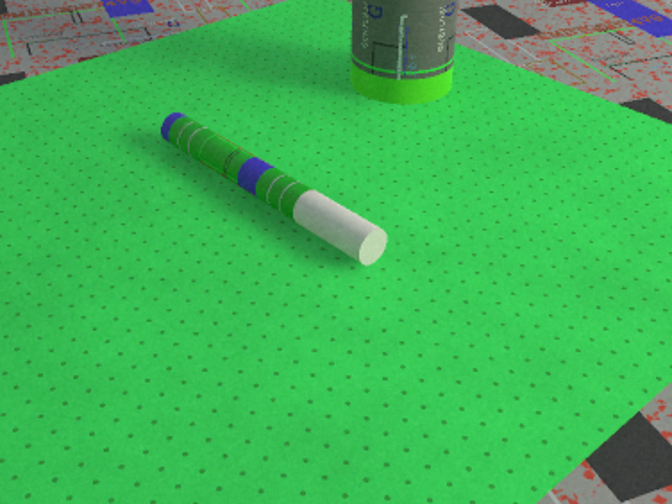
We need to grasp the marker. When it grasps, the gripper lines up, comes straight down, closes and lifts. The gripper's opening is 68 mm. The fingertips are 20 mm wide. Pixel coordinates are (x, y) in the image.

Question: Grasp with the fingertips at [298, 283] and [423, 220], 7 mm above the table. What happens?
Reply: It's held firmly, and lifts cleanly.
